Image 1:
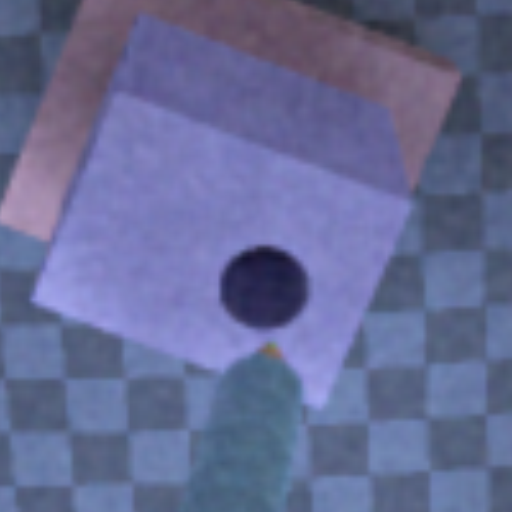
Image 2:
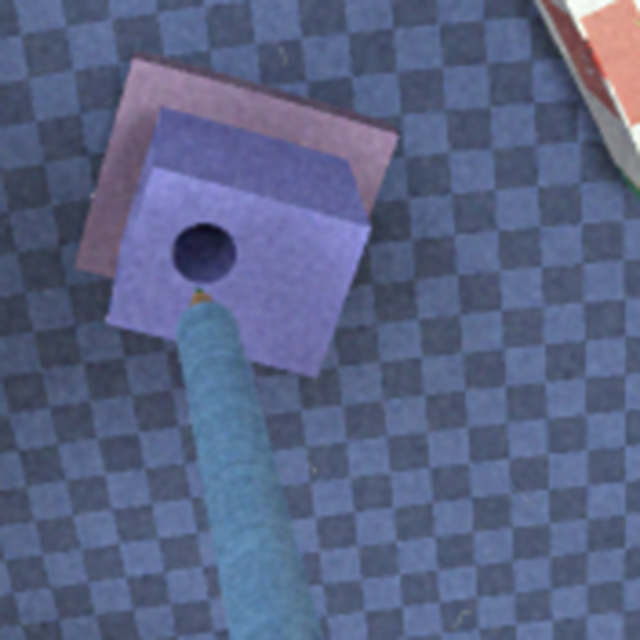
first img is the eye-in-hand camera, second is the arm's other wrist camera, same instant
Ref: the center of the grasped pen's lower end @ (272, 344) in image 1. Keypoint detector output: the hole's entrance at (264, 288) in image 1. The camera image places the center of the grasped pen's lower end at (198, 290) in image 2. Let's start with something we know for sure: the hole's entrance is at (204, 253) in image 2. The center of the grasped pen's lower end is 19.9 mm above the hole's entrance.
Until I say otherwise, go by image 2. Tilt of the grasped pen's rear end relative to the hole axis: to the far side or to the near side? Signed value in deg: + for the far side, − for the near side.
+1

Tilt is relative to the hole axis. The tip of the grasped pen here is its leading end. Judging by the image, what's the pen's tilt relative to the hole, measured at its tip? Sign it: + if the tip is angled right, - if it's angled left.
-5°

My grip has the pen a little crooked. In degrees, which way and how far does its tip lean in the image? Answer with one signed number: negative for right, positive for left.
5°

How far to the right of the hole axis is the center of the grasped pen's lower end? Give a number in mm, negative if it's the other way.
-0.9

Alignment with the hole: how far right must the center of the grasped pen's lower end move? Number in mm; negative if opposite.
+0.9
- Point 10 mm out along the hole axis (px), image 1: (264, 315)
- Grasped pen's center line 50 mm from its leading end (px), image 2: (227, 421)
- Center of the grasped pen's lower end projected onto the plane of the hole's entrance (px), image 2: (199, 253)
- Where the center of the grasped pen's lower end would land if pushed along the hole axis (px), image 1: (271, 289)

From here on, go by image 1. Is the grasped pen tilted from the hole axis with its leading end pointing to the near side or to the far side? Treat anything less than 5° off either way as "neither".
neither

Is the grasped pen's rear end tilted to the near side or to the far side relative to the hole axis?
Near side
